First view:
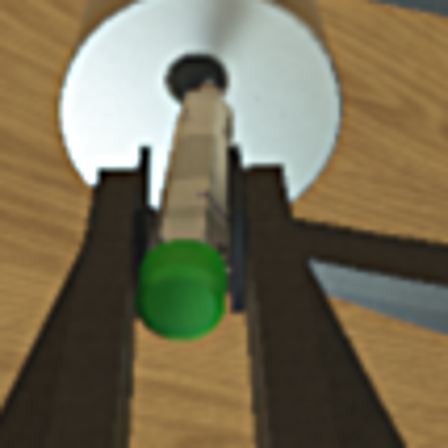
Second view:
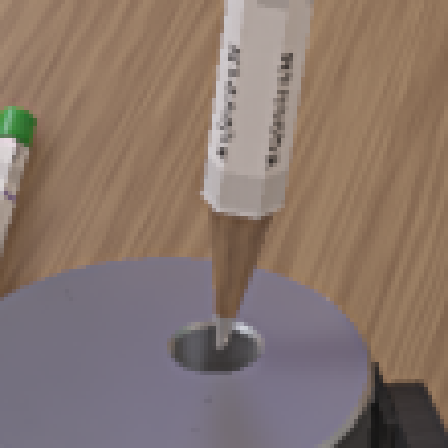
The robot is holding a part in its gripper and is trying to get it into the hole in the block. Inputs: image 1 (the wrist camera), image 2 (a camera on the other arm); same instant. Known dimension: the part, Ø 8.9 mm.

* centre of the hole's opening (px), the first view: (197, 81)
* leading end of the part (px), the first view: (209, 83)
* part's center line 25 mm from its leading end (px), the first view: (203, 124)
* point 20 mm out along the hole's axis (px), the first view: (196, 129)
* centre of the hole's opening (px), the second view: (215, 345)
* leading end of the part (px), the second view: (220, 347)
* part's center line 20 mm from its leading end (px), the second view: (243, 194)
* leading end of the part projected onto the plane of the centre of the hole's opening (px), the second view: (220, 355)
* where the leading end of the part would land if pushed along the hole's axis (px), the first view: (209, 80)

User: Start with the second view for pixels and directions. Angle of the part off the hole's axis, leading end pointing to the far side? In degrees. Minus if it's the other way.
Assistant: -4

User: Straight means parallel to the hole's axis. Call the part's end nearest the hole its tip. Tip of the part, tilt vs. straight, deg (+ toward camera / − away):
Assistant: 4°

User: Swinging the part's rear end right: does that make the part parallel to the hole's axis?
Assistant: no

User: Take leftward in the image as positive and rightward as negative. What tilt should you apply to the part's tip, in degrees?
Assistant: -7°

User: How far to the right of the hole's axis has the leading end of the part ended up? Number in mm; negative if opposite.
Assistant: 0.6

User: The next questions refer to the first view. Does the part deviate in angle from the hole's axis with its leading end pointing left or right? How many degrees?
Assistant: 2° right

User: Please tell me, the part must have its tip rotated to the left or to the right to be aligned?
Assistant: To the left.
